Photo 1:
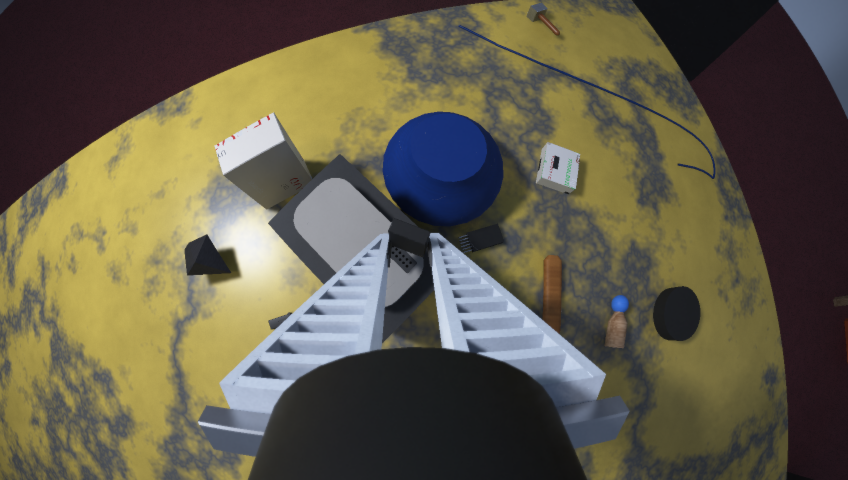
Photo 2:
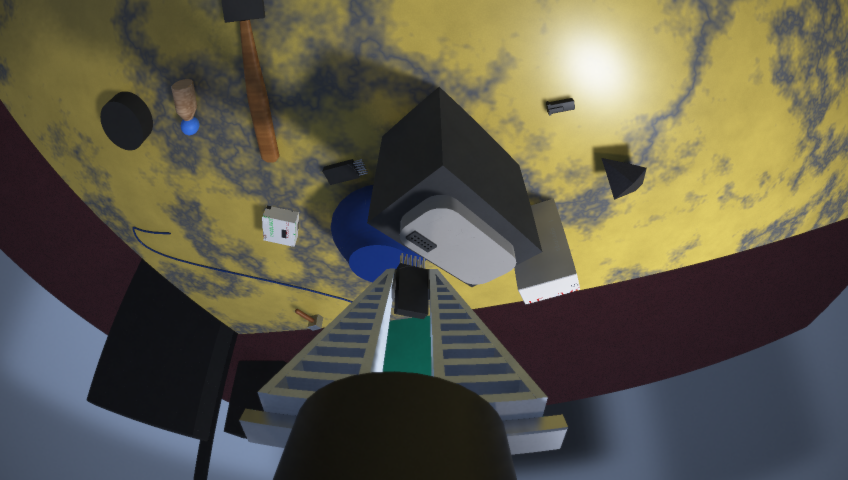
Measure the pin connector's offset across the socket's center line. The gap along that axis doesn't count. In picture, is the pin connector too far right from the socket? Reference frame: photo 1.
Yes

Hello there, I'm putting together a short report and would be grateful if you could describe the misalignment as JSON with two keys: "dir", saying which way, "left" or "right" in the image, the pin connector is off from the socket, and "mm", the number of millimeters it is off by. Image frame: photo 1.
{"dir": "right", "mm": 4.9}

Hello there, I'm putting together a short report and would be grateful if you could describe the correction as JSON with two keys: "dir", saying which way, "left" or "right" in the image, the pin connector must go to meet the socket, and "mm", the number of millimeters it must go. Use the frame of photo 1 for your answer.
{"dir": "left", "mm": 4.9}

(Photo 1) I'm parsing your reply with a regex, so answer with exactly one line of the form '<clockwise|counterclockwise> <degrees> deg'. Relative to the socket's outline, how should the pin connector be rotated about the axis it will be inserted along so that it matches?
clockwise 22 deg

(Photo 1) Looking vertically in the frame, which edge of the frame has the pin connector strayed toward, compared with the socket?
The top edge

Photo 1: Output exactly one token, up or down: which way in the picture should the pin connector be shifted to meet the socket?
down

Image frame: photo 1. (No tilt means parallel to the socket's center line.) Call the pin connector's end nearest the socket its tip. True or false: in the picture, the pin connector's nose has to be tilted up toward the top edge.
True

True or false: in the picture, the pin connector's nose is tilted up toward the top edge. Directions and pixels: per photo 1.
False

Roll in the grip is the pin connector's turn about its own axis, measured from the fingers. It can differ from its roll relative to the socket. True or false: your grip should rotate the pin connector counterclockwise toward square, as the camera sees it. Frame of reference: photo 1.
True

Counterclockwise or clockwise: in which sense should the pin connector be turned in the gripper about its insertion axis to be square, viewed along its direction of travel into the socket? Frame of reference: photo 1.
Counterclockwise

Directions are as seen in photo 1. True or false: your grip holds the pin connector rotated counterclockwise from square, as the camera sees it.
False
